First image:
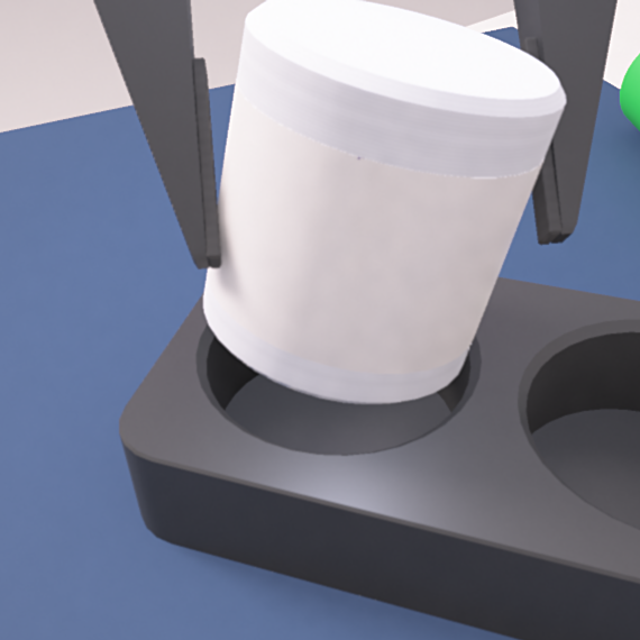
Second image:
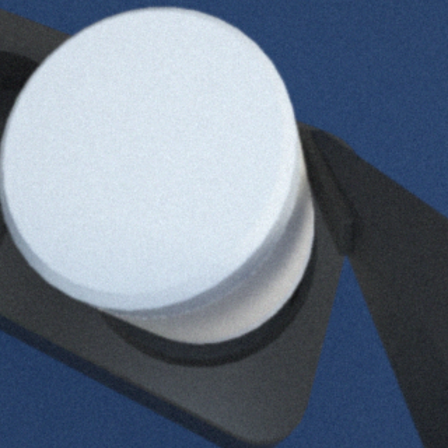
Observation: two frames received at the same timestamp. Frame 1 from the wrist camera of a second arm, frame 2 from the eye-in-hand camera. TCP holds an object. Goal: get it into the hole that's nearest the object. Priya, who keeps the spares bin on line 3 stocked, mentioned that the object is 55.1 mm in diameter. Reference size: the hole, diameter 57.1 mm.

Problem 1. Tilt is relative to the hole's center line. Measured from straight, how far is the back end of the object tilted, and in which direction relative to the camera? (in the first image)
8°, away from the camera
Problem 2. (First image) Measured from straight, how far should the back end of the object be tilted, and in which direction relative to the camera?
8°, toward the camera
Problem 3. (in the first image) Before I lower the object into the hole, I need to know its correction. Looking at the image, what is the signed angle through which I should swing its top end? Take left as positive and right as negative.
13°
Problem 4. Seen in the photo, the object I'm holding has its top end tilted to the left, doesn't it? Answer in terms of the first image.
No
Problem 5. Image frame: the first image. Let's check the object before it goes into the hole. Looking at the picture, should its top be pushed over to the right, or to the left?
Left
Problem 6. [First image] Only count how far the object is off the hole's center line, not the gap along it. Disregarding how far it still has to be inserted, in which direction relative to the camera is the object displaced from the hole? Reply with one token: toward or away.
toward
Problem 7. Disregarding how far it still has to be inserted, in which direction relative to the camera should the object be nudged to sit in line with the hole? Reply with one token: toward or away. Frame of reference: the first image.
away
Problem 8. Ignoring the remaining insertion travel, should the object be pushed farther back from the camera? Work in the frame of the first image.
Yes.
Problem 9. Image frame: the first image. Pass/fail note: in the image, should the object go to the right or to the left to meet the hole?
To the right
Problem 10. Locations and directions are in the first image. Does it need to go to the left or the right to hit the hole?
right
